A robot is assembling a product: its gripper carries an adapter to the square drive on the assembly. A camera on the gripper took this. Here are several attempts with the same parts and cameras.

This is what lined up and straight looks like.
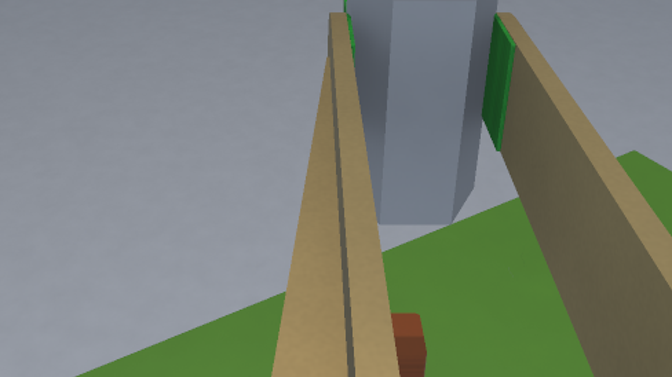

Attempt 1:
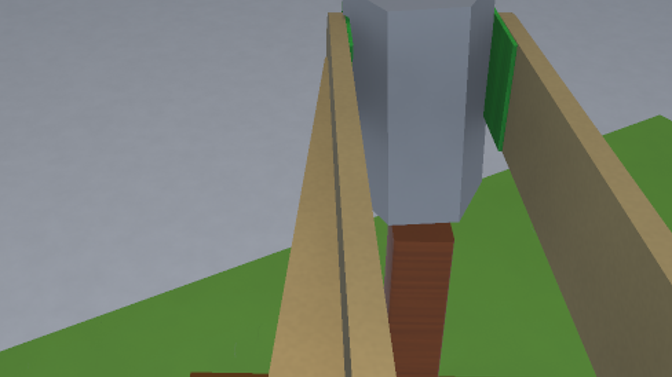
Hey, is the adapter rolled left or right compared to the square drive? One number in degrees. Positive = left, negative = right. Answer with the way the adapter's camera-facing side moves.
-1

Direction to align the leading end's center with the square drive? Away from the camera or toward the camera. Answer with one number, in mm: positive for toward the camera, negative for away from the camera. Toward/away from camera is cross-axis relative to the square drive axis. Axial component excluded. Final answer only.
-1.5

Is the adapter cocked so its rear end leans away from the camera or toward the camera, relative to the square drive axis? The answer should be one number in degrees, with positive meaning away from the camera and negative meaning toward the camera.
-4

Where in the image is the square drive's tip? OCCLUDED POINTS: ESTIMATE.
(420, 222)

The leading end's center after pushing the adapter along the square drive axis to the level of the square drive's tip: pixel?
(412, 225)

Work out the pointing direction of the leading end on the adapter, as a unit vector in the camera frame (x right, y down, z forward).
[0.06, 0.87, 0.50]
